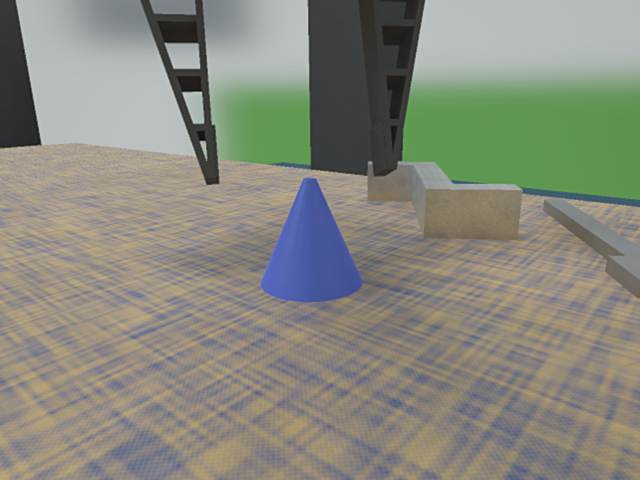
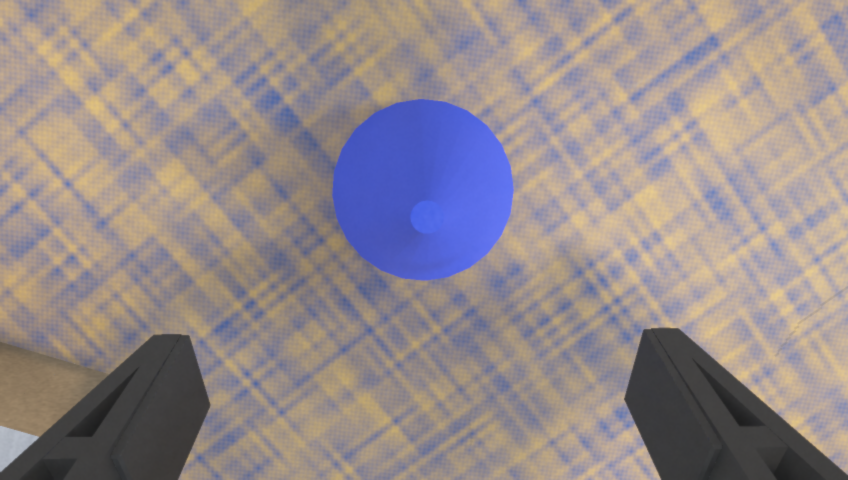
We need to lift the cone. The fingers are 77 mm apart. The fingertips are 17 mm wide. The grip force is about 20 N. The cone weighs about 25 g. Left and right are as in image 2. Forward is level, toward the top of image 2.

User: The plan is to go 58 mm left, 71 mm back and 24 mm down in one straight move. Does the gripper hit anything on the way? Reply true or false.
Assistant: true
